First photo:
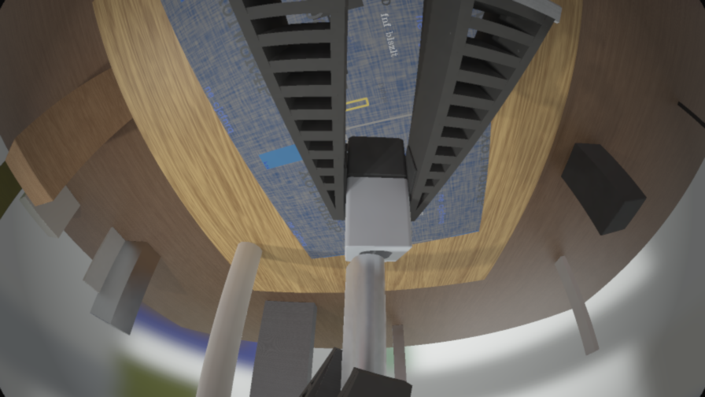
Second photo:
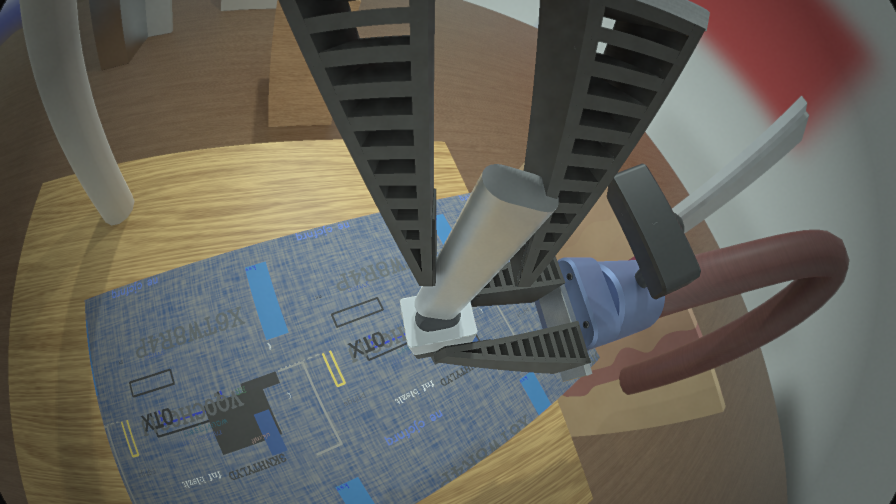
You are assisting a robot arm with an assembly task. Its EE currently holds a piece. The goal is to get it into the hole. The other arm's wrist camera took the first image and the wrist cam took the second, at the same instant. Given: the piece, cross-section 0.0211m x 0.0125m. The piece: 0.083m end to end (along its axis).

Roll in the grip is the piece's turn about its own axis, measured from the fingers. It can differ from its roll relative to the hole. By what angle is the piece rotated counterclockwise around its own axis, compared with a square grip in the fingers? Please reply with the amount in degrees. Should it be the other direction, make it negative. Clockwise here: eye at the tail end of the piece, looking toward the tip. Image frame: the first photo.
-2
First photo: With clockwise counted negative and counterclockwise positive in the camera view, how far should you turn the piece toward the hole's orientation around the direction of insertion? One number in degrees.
+15°
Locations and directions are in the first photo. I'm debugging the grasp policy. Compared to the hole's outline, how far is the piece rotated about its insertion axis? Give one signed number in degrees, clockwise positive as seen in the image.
15°
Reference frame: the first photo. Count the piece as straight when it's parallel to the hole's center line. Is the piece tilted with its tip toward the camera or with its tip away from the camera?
It's tilted 16° with its tip away from the camera.
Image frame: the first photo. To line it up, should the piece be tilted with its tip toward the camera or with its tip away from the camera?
Tilt it 16° with its tip toward the camera.
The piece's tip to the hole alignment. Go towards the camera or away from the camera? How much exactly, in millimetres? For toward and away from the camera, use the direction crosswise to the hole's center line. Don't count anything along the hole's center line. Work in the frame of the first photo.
away, 0.8 mm
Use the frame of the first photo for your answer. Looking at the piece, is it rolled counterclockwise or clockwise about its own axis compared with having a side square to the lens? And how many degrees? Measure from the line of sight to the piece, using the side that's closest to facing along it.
clockwise, 19 deg
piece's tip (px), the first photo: (364, 265)
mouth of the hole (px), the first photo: (374, 255)
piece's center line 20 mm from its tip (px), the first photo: (364, 313)
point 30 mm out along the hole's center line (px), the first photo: (374, 328)
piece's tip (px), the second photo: (436, 305)
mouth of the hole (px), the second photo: (438, 316)
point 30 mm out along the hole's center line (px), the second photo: (437, 297)
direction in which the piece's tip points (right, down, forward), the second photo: [-0.28, 0.48, 0.83]
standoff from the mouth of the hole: 4.0 mm
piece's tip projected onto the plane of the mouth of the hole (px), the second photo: (437, 308)
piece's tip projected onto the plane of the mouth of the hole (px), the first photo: (364, 255)
